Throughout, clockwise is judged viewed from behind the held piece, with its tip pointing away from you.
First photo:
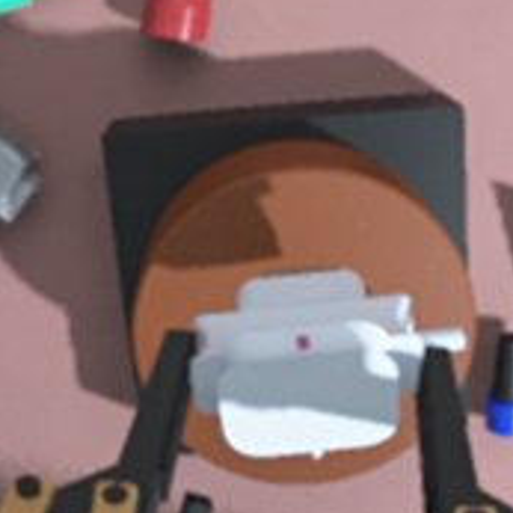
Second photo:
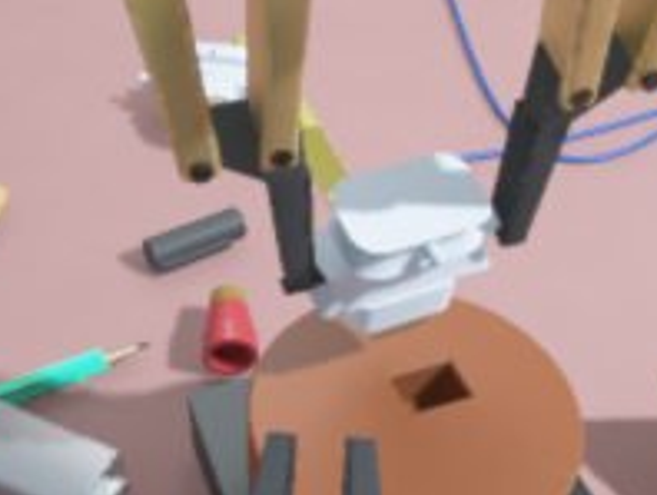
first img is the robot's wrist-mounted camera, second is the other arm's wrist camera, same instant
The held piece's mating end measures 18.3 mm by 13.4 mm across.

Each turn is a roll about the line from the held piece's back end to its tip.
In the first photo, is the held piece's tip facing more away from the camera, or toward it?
Away
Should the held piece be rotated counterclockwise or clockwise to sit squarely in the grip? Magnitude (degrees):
Clockwise, 9°
